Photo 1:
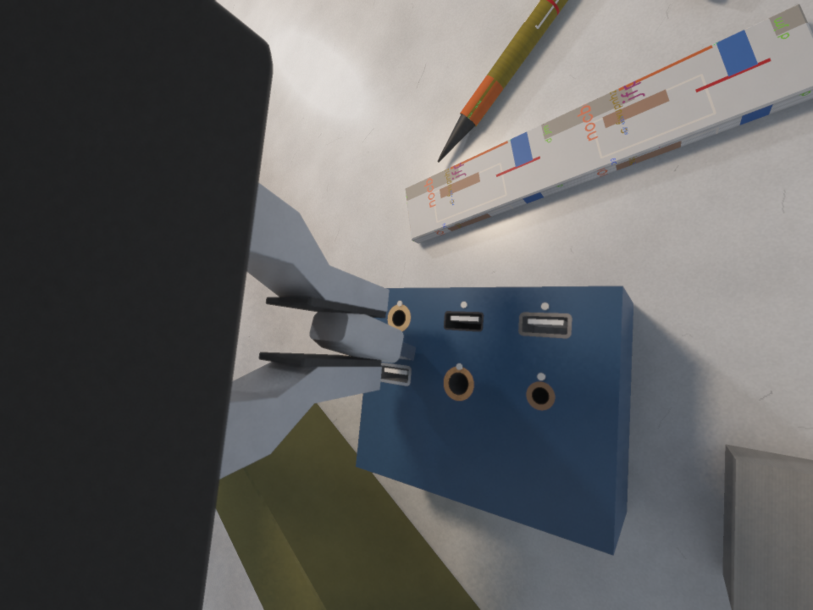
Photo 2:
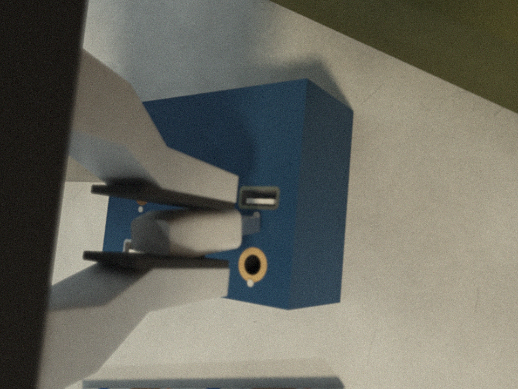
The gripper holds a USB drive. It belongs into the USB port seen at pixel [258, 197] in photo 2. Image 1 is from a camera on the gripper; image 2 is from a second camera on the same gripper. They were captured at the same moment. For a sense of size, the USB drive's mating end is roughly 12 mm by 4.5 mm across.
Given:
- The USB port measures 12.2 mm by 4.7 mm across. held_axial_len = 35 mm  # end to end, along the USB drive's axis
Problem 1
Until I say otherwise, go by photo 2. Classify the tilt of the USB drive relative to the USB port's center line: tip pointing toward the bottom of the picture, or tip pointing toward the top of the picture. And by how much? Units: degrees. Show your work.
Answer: Tip at (243, 223)
30 mm back along its center line: (166, 234)
If it were straight, that would be at (168, 213)
The difference has a component of 21.1 px toward the bottom of the picture
At about 4.24 px/mm, that's 21.1 / 4.24 = 5.0 mm
Its back end leans asin(5.0 / 30) = 10° that way, so its tip points toward the top of the picture
Final answer: up, 10°
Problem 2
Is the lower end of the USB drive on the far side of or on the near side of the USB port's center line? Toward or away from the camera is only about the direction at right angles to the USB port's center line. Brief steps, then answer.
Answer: Photo 2: tip at (243, 223), USB port at (258, 197)
Photo 1: tip at (400, 352), USB port at (393, 373)
Let g be the gap along the axis, d the offset away from photo 2's camera, and s the offset downward in photo 2
s ≈ 8.0 mm
In photo 2 it looks 2.6 mm out along the axis: 0.58 g + 0.82 d - 0.04 s = 2.6
In photo 1 it looks -2.4 mm out along the axis: 0.59 g - 0.78 d - 0.2 s = -2.4
Solving: g = 1.7 mm, d = 2.3 mm
Final answer: far side
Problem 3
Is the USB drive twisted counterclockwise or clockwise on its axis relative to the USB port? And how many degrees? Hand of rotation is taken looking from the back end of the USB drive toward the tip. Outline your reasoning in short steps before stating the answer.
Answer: Across its tip, its midline runs from (243, 215) to (243, 230)
Matched to the USB port, that would run from (243, 215) to (243, 230)
So it's rolled about 0°
Final answer: 0°
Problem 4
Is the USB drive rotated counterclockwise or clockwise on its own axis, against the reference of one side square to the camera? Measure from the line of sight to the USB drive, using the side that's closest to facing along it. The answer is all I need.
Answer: clockwise
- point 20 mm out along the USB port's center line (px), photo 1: (354, 374)
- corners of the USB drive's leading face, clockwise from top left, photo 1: (387, 344), (416, 347), (414, 360), (385, 357)
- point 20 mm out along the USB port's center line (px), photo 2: (214, 187)
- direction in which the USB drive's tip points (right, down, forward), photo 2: [0.58, -0.04, 0.81]
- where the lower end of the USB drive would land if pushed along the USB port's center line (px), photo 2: (247, 223)
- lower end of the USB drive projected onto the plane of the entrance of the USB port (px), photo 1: (403, 352)
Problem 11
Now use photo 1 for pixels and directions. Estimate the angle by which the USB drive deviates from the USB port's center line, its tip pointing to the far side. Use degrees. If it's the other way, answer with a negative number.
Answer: 1
